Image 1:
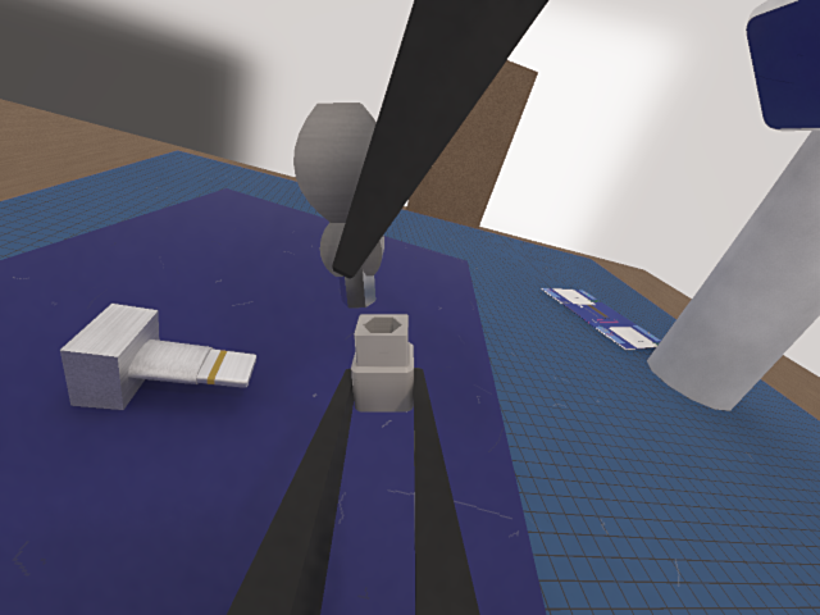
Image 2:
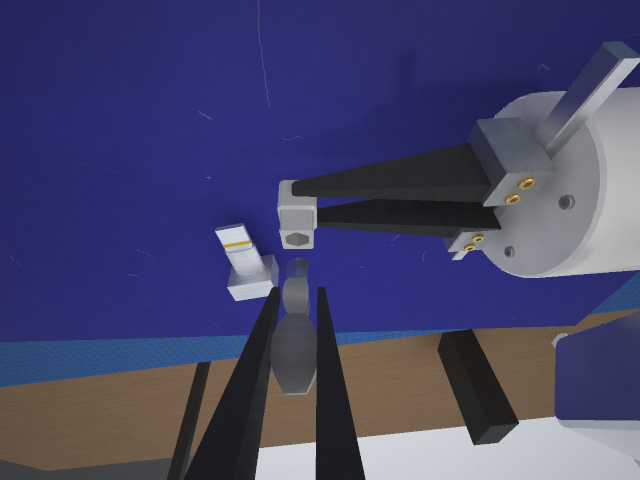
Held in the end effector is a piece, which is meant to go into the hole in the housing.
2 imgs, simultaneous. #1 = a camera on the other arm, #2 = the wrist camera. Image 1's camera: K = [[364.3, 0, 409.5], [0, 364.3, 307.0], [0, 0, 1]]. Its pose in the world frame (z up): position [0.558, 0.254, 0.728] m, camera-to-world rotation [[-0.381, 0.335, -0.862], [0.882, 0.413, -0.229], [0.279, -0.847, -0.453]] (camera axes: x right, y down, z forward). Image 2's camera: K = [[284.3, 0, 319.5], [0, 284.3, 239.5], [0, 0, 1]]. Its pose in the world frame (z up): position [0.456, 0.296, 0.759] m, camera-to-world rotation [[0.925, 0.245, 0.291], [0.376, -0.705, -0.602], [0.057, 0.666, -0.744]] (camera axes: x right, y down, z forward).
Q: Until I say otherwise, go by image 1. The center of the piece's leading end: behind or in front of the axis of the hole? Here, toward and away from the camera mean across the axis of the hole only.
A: Behind
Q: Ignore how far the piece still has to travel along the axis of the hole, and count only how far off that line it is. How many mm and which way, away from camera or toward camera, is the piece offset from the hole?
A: 0.9 mm away from the camera.
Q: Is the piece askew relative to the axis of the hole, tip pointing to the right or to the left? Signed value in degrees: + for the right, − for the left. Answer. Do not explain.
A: 1
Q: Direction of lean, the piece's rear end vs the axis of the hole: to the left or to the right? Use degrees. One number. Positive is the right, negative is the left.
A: -1
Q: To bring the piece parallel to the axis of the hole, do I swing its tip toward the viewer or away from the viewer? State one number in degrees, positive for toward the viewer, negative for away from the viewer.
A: 1
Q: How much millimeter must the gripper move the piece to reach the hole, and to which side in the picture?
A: 5.8 mm to the right
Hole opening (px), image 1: (382, 324)
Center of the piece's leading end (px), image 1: (358, 301)
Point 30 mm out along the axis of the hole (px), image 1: (377, 209)
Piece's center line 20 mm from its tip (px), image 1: (351, 224)
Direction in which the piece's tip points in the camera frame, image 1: [0.02, 0.90, 0.44]
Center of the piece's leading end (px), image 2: (297, 262)
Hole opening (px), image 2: (297, 240)
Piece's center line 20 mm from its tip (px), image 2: (296, 314)
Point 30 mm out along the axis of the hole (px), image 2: (294, 318)
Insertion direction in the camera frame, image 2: [-0.01, -0.85, 0.52]
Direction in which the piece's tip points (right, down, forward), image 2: [-0.03, -0.86, 0.51]
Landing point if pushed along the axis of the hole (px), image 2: (297, 247)
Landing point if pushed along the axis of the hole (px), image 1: (360, 324)
